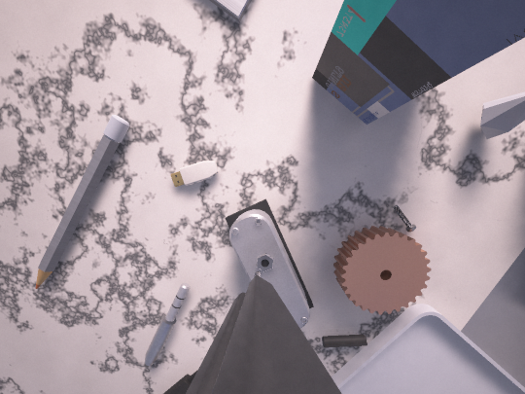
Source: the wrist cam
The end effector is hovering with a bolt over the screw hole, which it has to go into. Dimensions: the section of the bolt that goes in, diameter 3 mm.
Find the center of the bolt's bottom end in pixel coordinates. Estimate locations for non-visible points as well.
[257, 273]
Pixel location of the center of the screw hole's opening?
[265, 263]
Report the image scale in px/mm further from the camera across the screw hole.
1.7
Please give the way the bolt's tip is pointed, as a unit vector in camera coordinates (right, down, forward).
[0.09, -0.36, 0.93]
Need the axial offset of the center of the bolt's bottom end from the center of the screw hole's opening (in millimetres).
15.8 mm
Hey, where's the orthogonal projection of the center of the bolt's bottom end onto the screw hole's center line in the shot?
[264, 274]
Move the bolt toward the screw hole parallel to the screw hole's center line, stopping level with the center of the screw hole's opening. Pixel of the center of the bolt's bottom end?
[259, 262]
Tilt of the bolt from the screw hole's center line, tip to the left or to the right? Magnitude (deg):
Can't tell exactly from this view: probably between 61.0° left and 19.0° right. A closer look or another angle would help.
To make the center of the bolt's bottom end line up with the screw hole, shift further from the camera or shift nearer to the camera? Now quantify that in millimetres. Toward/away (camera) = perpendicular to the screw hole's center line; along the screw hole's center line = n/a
Further, 0.2 mm
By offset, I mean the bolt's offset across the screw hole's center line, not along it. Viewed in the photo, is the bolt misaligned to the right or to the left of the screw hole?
Left
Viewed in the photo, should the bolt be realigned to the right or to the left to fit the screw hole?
Right
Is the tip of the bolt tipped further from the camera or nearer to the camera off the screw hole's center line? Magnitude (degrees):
Hard to tell from this view: somewhere between 82.0° nearer and 3.0° further. I'd look again from closer, or from another side.
